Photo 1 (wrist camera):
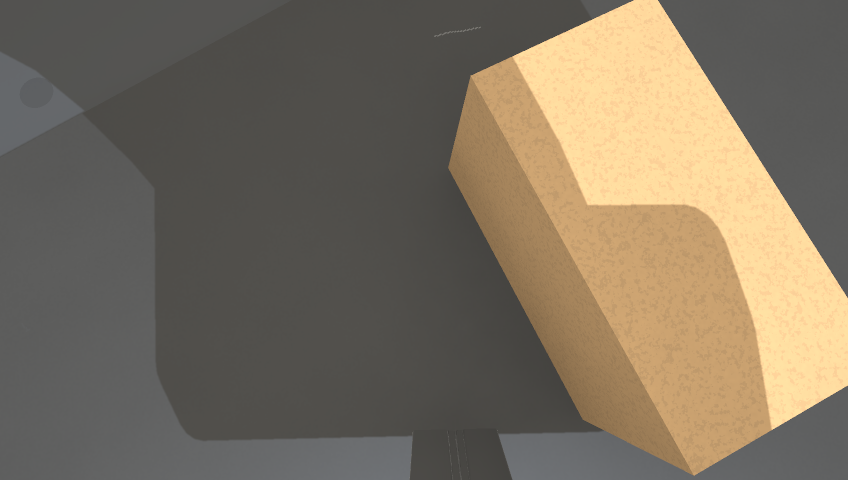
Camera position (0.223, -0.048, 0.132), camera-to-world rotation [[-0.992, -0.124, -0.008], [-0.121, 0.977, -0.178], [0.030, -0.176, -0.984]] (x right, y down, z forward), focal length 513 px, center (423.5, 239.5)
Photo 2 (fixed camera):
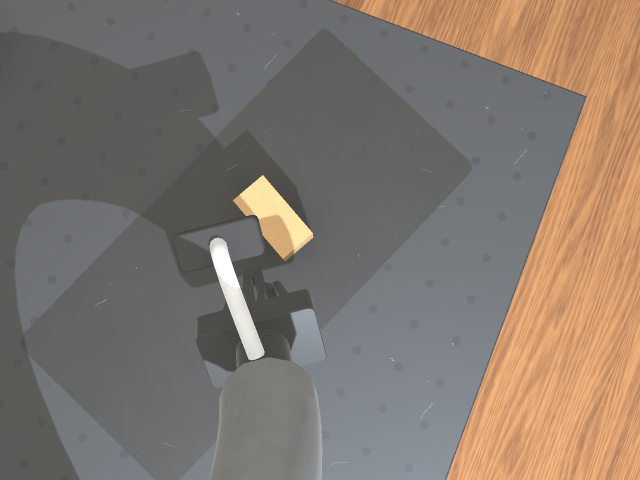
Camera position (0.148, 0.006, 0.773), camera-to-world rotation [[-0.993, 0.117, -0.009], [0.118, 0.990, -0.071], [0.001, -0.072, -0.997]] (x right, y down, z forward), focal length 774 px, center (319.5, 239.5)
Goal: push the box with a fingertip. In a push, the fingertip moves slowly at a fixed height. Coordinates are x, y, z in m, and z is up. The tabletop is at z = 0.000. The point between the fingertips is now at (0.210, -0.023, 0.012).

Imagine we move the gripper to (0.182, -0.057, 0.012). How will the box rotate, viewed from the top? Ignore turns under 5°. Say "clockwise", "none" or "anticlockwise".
anticlockwise

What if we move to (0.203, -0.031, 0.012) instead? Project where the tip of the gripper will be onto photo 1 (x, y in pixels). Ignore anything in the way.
(489, 416)

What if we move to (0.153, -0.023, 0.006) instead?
(692, 473)
